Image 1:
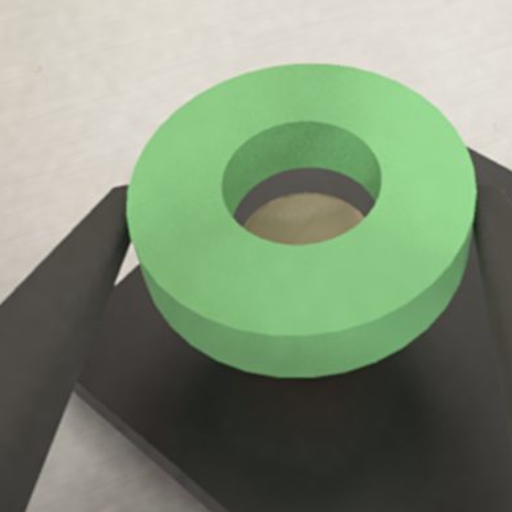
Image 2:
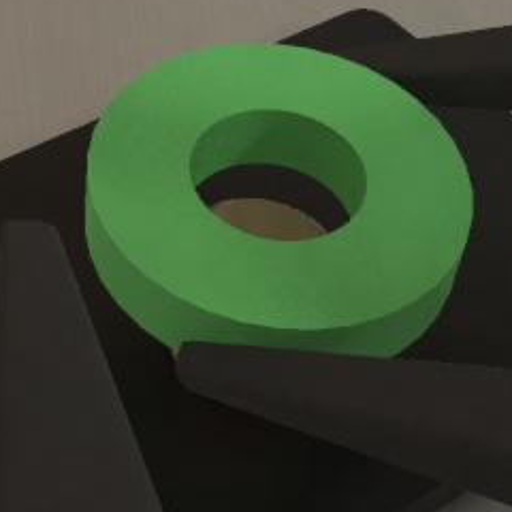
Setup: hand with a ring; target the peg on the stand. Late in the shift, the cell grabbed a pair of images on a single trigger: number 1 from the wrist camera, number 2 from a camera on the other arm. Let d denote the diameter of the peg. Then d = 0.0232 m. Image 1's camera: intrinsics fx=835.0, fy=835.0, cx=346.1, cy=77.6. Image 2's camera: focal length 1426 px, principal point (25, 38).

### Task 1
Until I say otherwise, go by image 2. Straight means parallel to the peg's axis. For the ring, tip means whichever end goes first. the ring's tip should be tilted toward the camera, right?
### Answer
yes
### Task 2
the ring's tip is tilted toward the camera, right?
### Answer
no
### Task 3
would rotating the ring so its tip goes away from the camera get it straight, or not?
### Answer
no
